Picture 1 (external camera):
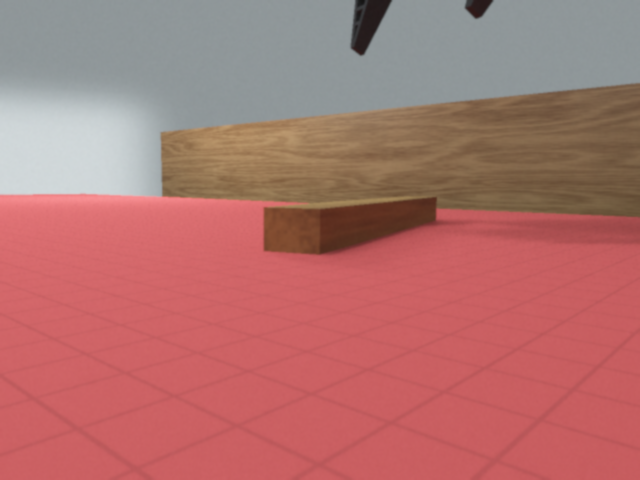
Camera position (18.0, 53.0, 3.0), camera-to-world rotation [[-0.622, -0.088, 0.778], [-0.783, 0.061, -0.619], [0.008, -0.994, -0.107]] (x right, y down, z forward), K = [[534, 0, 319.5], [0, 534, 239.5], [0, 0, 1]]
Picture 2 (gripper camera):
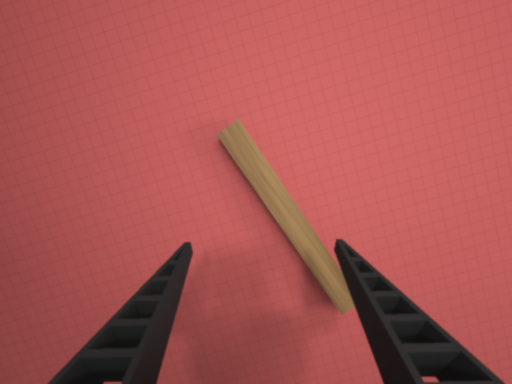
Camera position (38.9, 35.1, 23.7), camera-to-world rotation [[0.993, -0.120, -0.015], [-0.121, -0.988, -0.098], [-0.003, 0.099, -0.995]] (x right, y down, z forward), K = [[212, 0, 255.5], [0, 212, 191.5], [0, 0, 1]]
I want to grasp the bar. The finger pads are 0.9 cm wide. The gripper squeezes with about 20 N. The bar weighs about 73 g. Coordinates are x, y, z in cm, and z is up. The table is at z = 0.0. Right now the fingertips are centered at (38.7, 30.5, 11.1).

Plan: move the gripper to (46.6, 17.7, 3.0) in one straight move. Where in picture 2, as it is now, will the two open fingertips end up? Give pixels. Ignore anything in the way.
(307, 328) and (391, 326)

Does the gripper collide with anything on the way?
No
